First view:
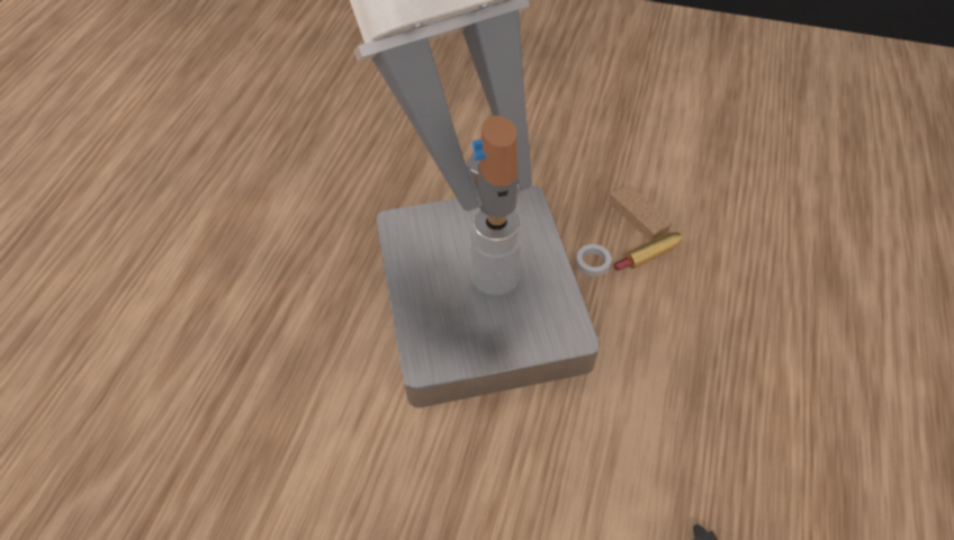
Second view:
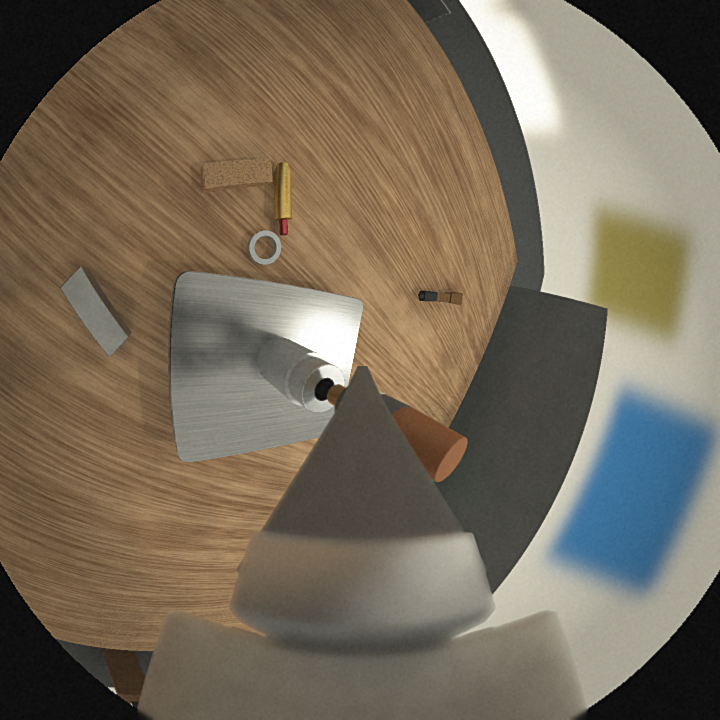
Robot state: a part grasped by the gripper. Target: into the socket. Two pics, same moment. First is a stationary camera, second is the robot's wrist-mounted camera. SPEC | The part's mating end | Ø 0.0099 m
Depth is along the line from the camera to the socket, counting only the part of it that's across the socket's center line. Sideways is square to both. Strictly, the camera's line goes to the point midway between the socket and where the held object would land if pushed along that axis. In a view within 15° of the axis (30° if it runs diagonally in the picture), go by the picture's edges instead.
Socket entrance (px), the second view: (324, 389)
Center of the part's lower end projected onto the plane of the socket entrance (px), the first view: (496, 225)
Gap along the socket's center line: 5 mm
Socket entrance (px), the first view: (496, 221)
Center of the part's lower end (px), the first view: (497, 218)

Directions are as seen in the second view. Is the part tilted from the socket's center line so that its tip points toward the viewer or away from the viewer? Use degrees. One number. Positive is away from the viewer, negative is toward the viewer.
1

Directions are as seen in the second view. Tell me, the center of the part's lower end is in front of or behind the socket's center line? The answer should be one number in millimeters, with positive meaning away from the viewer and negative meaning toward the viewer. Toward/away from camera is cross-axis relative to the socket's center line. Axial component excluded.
2

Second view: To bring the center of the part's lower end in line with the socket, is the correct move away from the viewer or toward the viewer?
Toward
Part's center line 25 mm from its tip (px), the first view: (497, 185)
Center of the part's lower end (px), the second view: (335, 393)
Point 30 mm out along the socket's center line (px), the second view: (369, 416)
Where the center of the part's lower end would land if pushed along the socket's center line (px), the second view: (328, 389)
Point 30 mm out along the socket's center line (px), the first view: (497, 183)
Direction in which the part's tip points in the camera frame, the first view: [0.01, 0.60, 0.80]
